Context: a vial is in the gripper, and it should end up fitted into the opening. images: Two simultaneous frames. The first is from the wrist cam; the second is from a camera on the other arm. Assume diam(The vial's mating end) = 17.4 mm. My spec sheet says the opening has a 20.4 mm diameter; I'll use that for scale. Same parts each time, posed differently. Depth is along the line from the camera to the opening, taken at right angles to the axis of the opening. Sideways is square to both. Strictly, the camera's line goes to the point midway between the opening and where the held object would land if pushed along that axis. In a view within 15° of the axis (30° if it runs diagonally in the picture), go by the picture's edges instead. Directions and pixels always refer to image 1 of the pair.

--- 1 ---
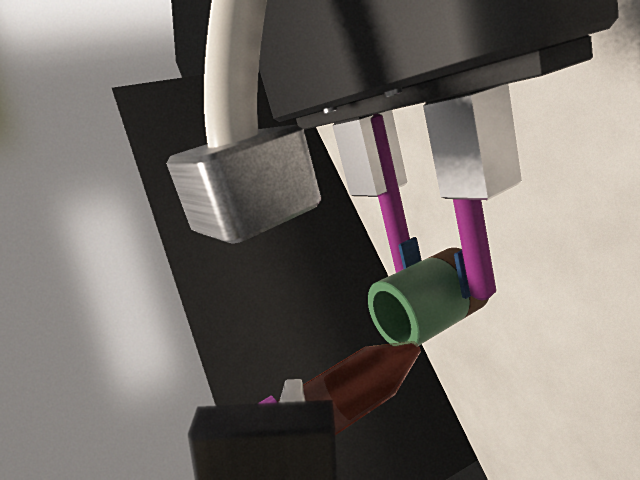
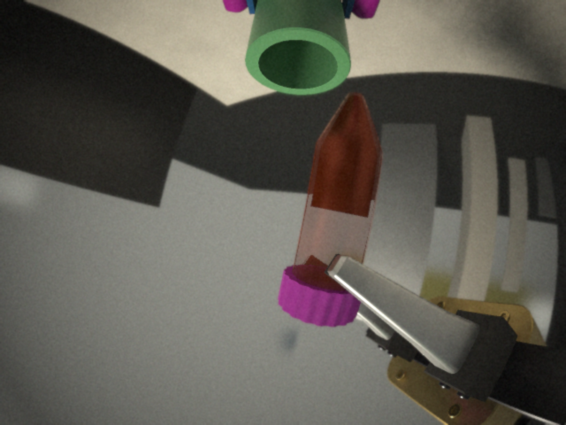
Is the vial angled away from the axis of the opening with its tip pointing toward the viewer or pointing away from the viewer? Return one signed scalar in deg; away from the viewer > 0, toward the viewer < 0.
-9
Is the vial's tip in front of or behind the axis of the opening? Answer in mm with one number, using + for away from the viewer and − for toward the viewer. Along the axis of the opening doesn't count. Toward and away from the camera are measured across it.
-10.6
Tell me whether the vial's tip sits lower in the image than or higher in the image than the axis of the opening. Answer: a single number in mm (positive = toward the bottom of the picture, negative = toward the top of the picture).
+12.9
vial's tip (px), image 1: (416, 346)

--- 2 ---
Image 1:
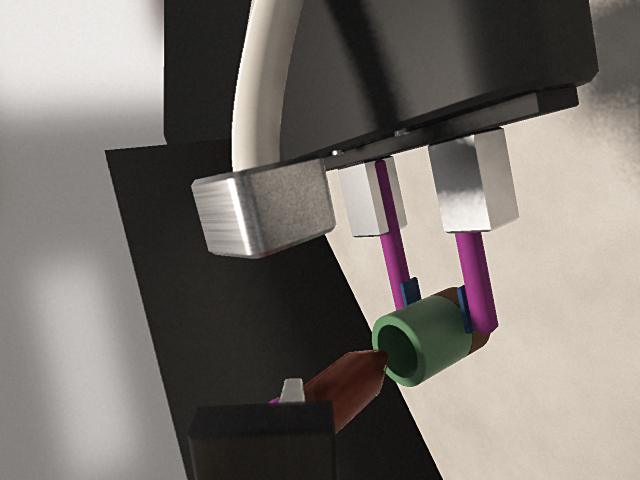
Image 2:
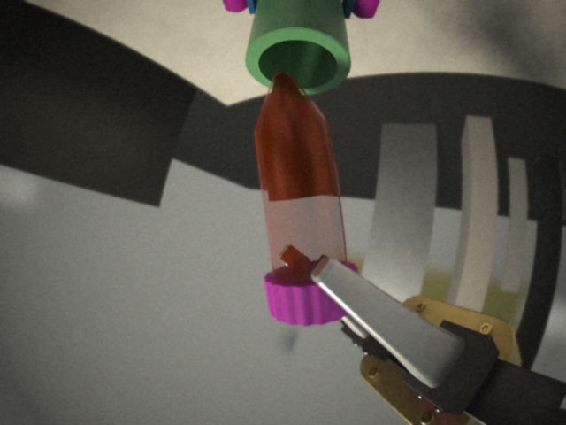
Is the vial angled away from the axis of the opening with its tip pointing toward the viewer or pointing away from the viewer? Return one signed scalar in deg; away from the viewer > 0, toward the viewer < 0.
+8
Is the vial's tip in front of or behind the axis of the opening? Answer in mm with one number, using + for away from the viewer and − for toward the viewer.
+4.1
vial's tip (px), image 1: (385, 354)

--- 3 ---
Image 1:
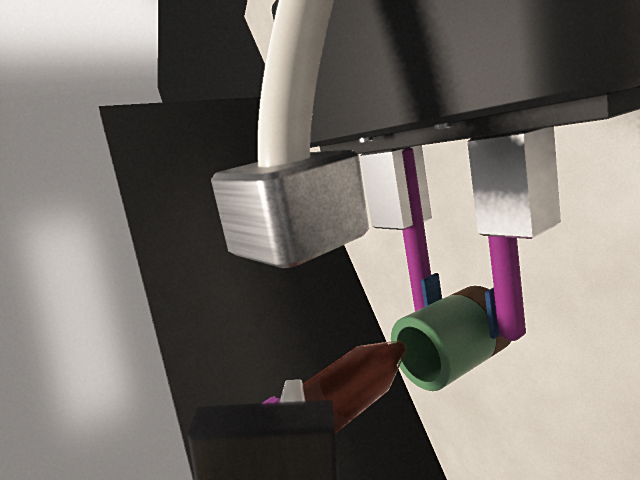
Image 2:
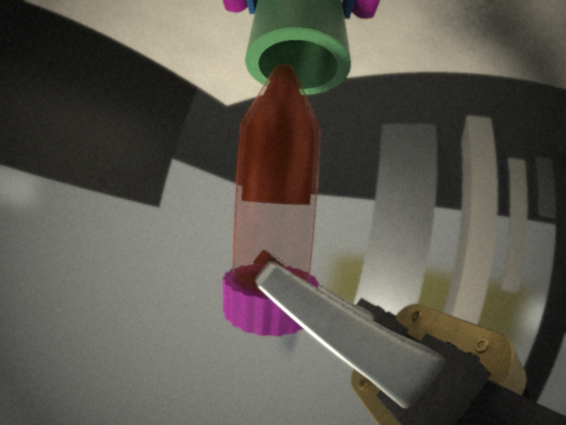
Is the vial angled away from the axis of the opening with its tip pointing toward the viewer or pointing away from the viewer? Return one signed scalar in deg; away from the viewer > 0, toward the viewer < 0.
-5
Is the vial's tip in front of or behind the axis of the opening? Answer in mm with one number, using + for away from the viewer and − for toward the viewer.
+0.5
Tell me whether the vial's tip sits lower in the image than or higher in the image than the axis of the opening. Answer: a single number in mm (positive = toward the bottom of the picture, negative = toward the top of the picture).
-5.0
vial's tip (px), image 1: (402, 345)
